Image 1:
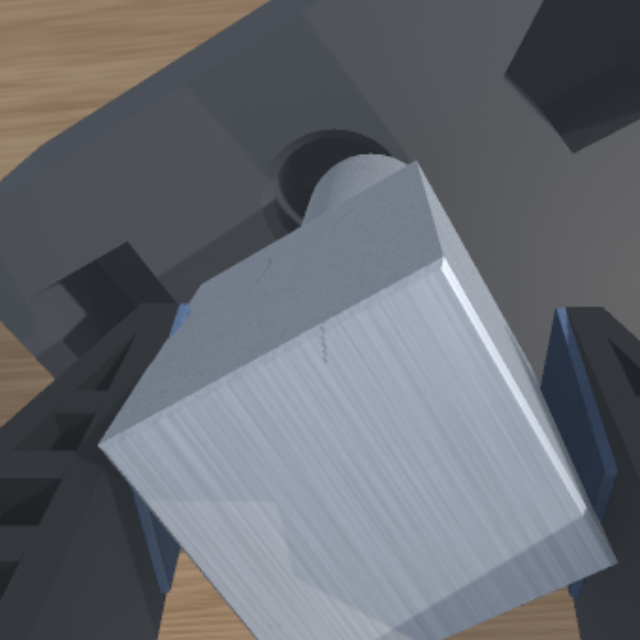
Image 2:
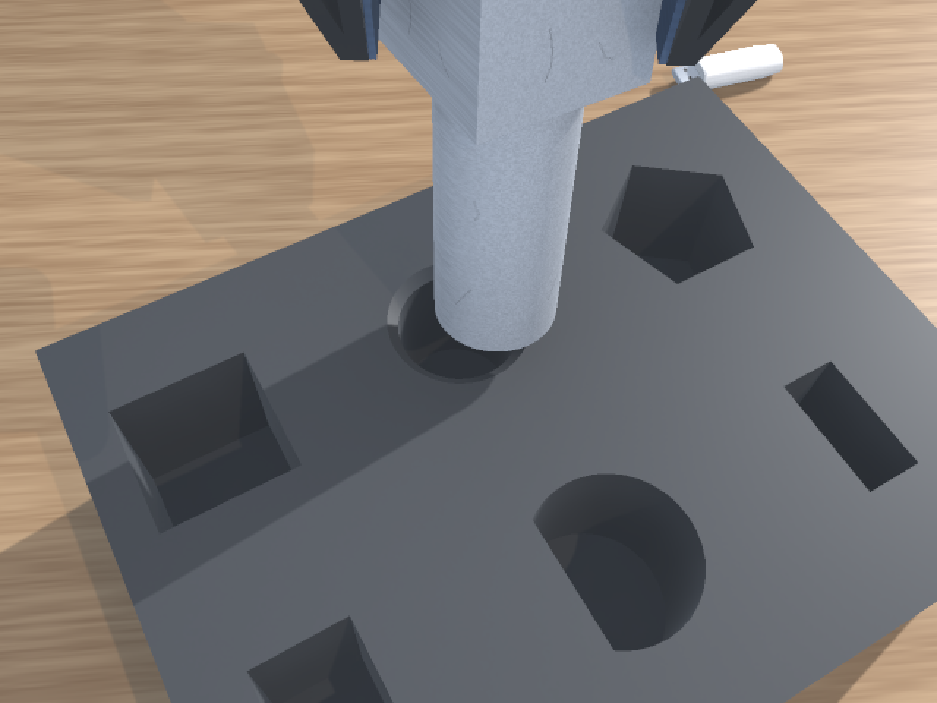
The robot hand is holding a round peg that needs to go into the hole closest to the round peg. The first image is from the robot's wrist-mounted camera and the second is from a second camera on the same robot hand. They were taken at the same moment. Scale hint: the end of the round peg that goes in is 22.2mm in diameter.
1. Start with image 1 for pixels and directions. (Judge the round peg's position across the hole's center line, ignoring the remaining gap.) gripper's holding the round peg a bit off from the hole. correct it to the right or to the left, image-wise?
to the left
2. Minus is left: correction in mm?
-6.5 mm
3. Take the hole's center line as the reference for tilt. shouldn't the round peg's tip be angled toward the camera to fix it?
yes
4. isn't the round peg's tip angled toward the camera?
no
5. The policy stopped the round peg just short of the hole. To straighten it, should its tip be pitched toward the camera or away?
Its tip should be pitched toward the camera.
